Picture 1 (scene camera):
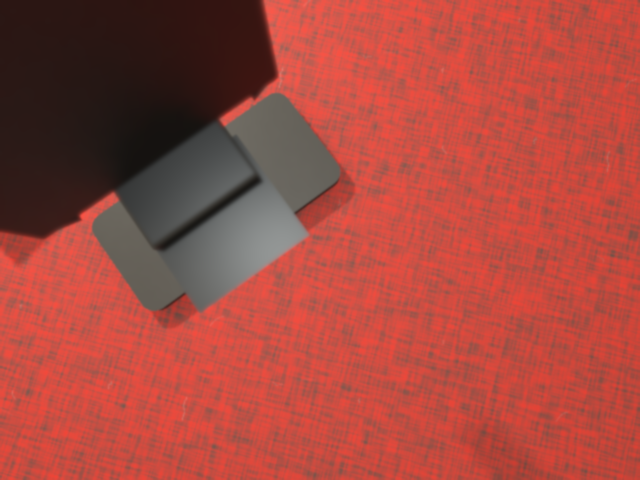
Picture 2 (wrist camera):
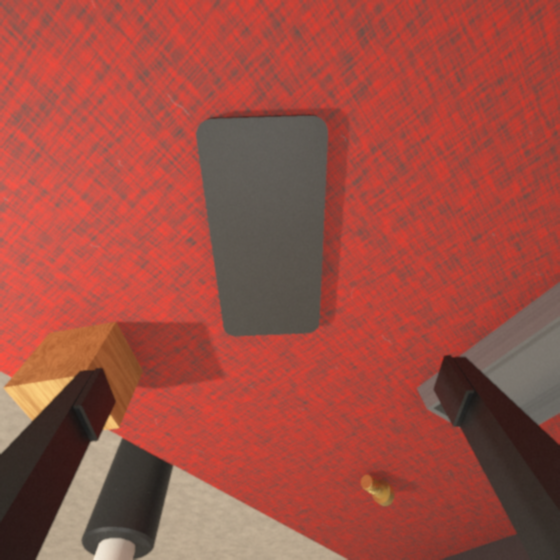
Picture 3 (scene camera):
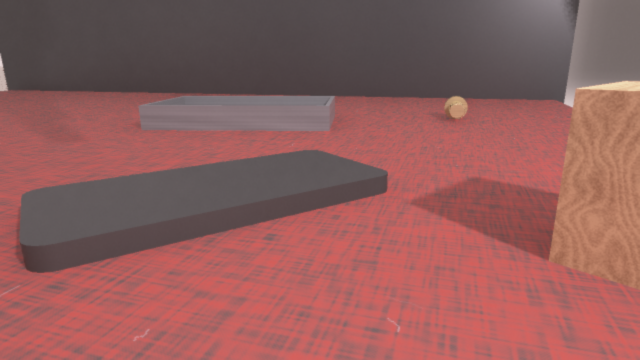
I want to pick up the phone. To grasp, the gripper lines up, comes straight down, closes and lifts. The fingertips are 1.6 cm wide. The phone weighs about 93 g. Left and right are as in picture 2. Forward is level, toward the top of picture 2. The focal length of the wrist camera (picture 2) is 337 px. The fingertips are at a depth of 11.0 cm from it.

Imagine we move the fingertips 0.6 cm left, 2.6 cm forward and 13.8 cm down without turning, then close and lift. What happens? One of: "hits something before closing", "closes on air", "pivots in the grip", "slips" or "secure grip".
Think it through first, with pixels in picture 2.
Open fingertips: (176, 186) and (344, 182)
Their height above the table: 0.5 cm
Way in: clear.
The fingers overlap it by 0.5 cm from their tips.
Width at the pads: 7.6 cm
Once gripped, the pads press on it head-on.
Weight: about 93 g
Center of mass: (267, 242), 4.1 cm horizontally from the middle of where it's gripped
The pads can hold that.
Answer: secure grip
